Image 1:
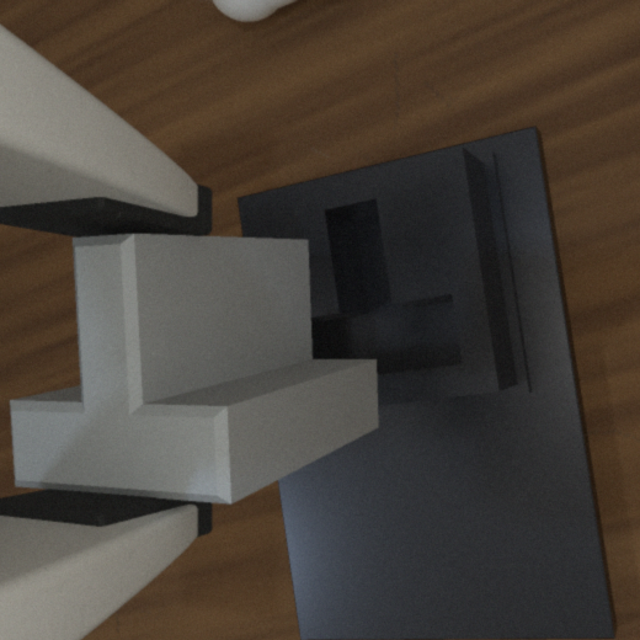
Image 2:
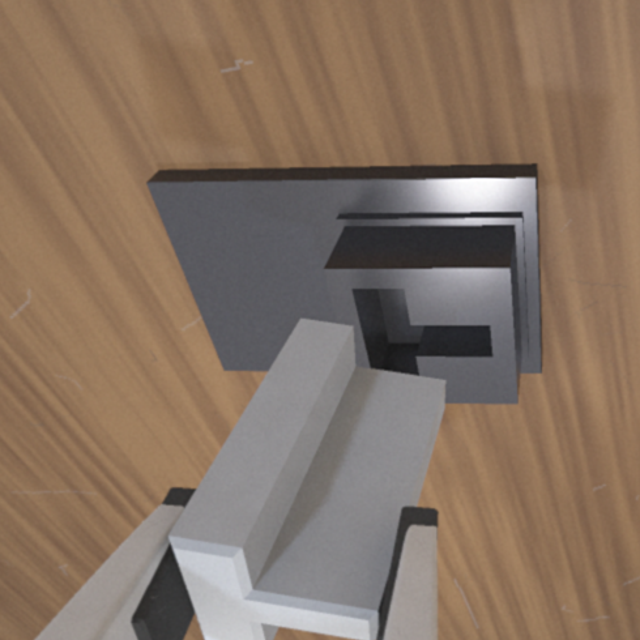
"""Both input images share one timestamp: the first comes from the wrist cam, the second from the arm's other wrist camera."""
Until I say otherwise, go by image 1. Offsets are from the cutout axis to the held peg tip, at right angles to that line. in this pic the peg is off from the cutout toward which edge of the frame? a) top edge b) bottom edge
b
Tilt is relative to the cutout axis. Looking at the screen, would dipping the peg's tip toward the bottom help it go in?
Yes
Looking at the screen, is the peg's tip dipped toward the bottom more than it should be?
No
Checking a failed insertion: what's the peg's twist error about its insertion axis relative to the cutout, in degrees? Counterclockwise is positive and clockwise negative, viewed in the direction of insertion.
-8°
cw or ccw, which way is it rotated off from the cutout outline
cw
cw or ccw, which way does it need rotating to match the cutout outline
ccw
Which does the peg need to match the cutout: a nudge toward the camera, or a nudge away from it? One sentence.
It needs a nudge toward the camera.
